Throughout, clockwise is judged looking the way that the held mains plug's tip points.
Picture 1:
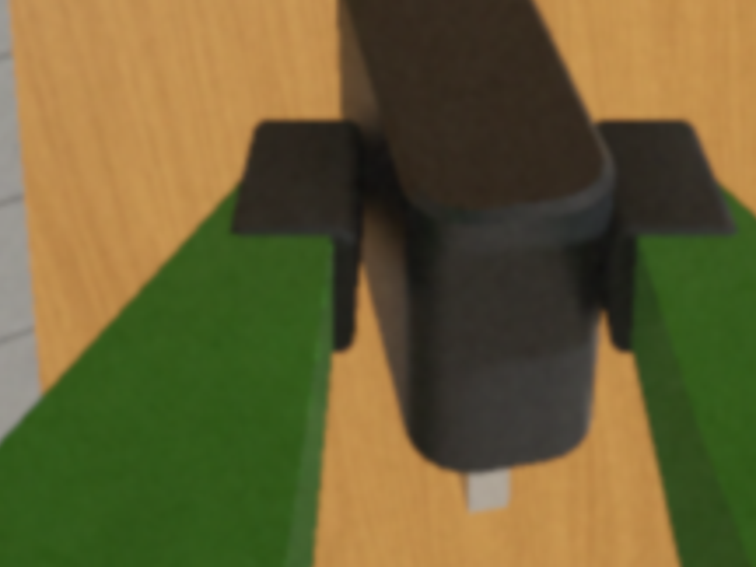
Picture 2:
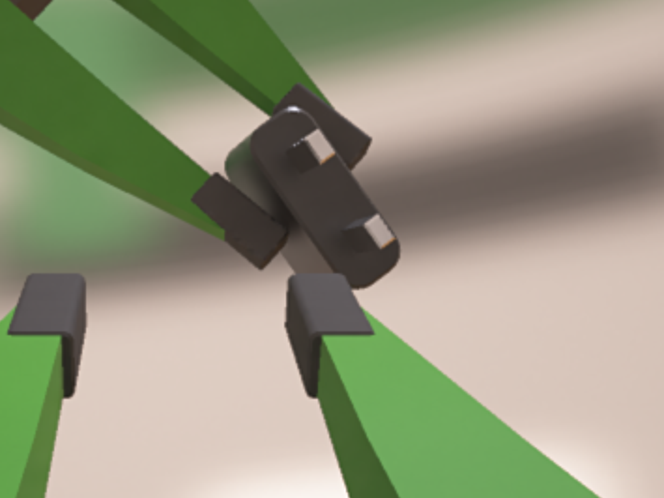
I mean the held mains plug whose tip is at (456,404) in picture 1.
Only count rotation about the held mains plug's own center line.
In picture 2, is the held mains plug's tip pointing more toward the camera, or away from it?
Toward
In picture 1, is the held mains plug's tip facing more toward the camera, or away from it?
Away
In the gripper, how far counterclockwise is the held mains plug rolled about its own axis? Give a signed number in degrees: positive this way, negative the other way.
12
